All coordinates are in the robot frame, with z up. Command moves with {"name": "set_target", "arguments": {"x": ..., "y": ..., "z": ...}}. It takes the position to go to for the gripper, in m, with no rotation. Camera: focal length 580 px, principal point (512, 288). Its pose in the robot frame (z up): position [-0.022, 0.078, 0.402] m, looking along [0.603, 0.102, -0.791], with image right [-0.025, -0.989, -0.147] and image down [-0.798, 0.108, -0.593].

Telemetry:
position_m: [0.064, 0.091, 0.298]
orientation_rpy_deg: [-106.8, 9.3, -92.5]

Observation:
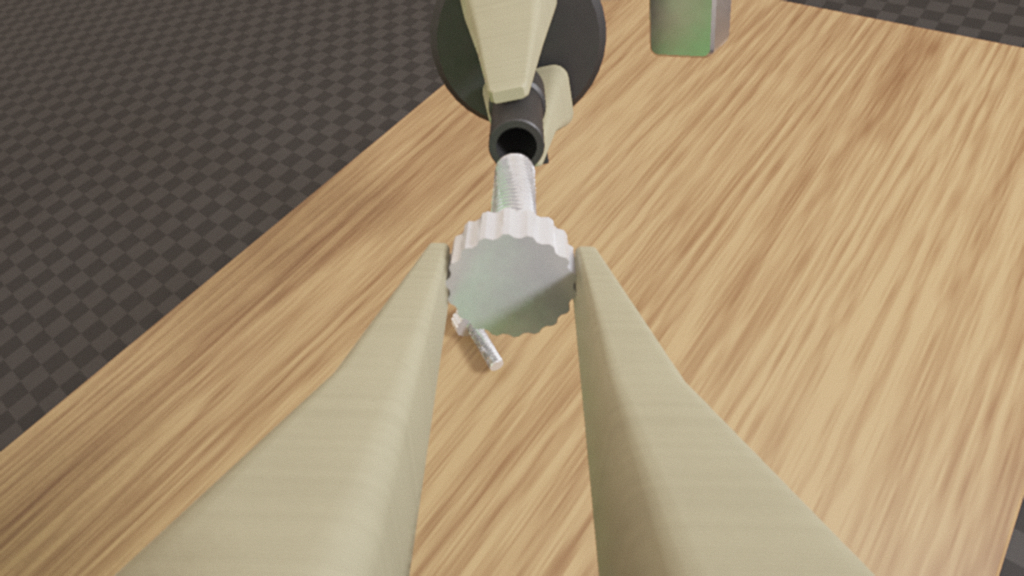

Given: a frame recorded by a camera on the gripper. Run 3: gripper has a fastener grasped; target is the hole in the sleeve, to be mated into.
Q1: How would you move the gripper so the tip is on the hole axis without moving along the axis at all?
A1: {"name": "set_target", "arguments": {"x": 0.064, "y": 0.091, "z": 0.298}}
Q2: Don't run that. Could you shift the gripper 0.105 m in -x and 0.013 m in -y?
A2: {"name": "set_target", "arguments": {"x": -0.041, "y": 0.078, "z": 0.298}}
